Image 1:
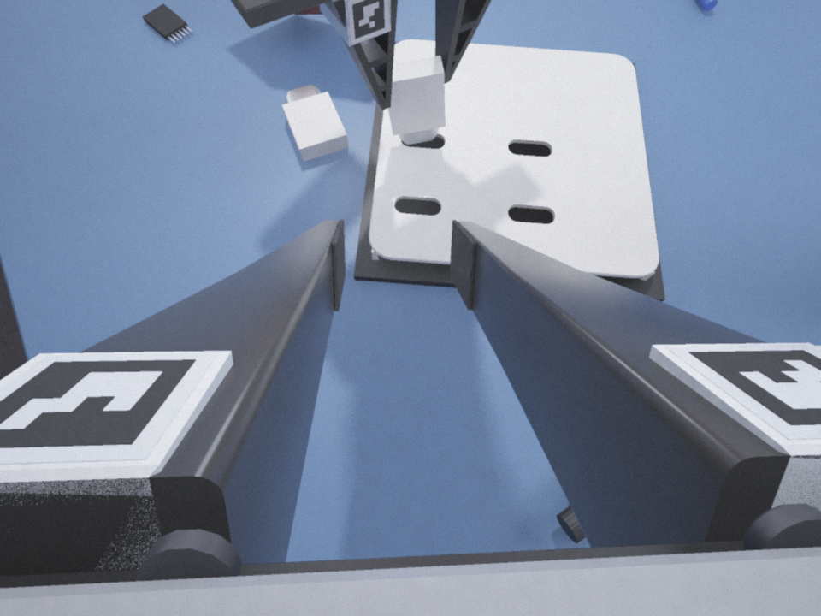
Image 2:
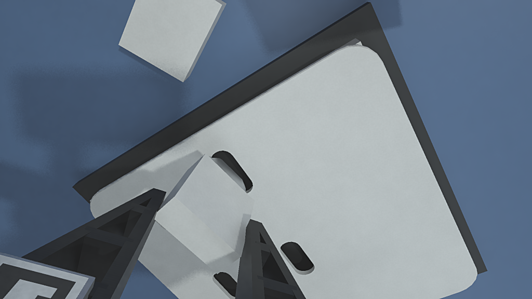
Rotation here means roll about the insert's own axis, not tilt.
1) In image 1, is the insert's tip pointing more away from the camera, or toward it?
Away

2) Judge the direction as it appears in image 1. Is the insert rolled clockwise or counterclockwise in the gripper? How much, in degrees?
Clockwise, 24°
